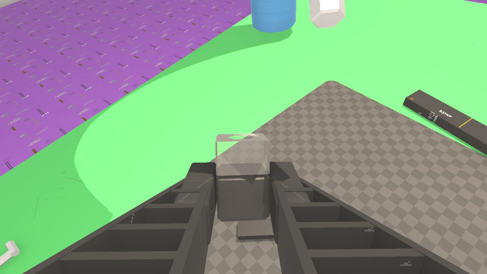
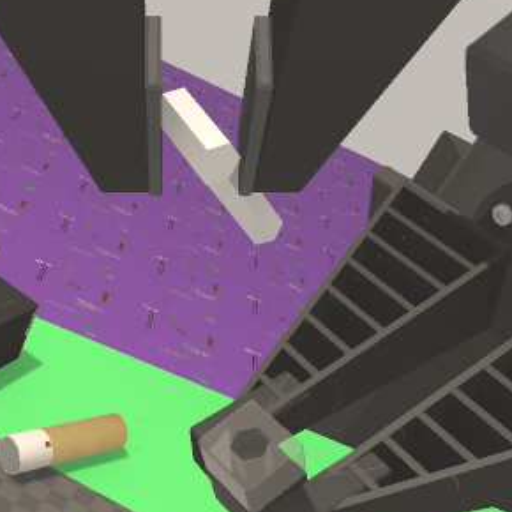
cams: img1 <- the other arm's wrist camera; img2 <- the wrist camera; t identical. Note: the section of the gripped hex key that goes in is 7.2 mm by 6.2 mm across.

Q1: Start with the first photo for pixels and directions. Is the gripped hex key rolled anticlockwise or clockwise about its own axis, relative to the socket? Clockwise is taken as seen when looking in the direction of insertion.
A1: clockwise

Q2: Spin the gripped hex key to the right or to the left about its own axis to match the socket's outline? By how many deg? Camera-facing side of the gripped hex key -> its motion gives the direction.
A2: right, 13°

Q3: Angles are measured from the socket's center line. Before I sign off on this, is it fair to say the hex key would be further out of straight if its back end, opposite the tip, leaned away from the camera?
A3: Yes

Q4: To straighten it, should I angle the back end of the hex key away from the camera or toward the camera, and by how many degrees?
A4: Toward the camera, 21 degrees

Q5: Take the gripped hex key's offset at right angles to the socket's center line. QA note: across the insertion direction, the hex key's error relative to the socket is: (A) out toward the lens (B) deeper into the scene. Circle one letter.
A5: A

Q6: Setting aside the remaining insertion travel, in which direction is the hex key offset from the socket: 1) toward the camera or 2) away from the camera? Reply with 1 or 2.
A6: 1

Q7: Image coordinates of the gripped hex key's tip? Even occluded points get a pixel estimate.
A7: (327, 20)

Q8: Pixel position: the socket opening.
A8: (241, 137)

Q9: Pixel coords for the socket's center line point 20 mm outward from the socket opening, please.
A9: (240, 68)

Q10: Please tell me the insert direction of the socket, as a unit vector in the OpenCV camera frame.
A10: [0.01, 0.99, 0.17]

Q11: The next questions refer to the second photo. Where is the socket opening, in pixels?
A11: (249, 442)

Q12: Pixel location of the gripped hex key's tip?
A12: (265, 228)

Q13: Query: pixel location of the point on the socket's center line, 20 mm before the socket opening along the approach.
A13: (236, 381)

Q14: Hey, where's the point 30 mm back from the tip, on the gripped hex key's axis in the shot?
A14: (190, 130)

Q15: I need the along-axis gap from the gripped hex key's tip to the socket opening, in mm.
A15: 28 mm

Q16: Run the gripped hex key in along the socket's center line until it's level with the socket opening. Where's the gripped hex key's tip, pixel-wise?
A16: (278, 326)

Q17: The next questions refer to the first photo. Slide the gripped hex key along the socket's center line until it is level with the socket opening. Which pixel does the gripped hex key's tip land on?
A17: (323, 151)
